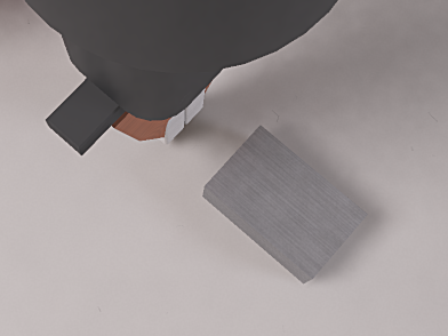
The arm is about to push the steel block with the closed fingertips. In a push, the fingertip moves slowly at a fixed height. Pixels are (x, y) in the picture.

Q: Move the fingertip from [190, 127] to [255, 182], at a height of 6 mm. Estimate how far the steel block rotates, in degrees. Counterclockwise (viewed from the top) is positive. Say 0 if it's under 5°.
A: 0
